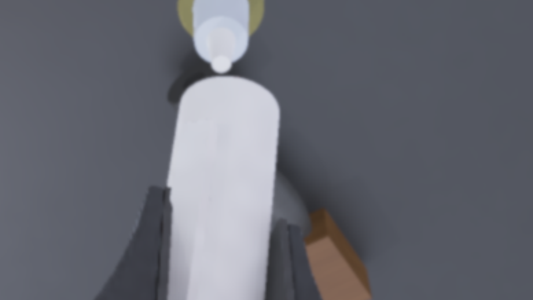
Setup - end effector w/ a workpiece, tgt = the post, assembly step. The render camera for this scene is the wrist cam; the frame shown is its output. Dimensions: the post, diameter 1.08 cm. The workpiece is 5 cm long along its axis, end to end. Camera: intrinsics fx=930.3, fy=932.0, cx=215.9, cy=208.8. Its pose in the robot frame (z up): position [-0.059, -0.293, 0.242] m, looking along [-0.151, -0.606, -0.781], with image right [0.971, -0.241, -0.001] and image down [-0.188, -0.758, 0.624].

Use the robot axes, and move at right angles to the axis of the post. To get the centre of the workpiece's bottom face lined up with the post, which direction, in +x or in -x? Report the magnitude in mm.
-x, 2.1 mm

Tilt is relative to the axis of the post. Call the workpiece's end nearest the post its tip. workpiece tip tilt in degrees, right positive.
6

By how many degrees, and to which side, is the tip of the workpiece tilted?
6° to the right

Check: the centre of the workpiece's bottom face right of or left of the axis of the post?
Right

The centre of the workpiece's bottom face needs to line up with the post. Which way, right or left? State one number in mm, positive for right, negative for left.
-1.3

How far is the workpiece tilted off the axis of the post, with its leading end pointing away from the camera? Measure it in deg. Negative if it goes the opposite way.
-17

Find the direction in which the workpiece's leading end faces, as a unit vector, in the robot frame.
[0.16, 0.26, -0.95]

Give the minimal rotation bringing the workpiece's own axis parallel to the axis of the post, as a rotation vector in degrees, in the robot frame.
[-15, 10, 0]

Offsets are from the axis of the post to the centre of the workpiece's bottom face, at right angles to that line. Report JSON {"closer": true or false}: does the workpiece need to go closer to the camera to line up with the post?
{"closer": false}

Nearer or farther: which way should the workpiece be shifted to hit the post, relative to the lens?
Farther

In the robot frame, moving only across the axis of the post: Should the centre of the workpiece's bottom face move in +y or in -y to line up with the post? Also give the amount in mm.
-y, 3.2 mm

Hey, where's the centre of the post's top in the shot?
(221, 64)

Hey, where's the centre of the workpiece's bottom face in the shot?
(229, 109)

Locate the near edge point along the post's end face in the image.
(221, 55)

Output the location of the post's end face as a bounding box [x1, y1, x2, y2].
[212, 56, 230, 72]

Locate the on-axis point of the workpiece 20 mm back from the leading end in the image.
(217, 214)

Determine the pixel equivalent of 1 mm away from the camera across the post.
5.0

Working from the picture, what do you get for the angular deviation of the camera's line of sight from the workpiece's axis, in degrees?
49°

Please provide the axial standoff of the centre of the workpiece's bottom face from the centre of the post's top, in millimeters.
20.3 mm

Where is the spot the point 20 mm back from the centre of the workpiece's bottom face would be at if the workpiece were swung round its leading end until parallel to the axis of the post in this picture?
(231, 186)

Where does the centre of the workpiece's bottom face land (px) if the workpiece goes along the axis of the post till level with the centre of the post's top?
(228, 46)
